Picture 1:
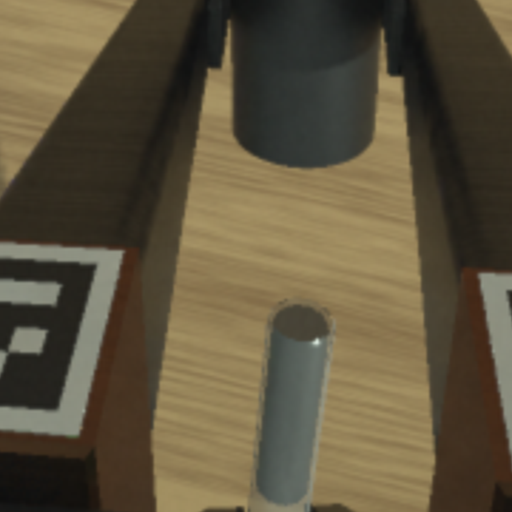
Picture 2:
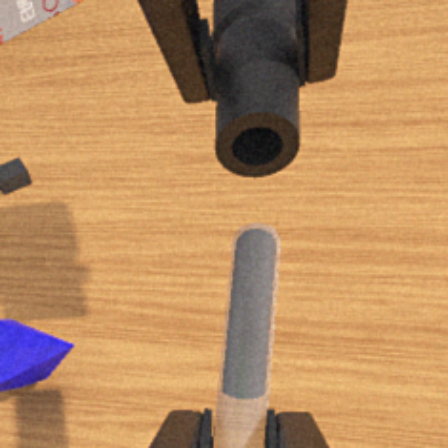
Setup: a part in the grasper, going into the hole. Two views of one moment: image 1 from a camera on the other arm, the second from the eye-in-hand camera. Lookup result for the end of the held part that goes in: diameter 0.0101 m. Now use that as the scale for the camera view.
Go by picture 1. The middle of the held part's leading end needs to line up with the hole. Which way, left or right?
Left
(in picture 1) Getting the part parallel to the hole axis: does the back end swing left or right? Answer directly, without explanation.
Right
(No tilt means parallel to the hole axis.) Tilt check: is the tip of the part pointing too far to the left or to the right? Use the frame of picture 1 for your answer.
right
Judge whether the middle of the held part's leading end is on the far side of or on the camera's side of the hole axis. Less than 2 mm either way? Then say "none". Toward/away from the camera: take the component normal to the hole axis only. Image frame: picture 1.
Camera's side
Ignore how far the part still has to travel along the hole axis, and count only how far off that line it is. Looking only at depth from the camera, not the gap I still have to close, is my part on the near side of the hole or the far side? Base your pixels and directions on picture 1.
It's on the near side.
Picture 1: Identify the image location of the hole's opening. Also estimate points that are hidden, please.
(302, 126)
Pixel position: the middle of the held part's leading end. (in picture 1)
(301, 319)
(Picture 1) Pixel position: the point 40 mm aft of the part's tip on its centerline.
(279, 499)
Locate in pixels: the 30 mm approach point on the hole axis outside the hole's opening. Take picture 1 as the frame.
(297, 290)
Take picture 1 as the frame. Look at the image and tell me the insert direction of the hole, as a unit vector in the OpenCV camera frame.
[-0.04, -0.88, -0.48]
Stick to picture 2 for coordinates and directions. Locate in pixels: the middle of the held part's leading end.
(256, 237)
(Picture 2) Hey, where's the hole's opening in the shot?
(257, 146)
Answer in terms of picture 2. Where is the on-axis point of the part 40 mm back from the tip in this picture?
(241, 409)
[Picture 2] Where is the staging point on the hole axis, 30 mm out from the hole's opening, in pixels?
(256, 255)
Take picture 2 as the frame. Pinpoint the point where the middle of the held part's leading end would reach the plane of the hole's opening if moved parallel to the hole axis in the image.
(257, 125)
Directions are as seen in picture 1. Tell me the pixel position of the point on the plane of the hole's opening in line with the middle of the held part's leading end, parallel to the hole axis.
(307, 152)
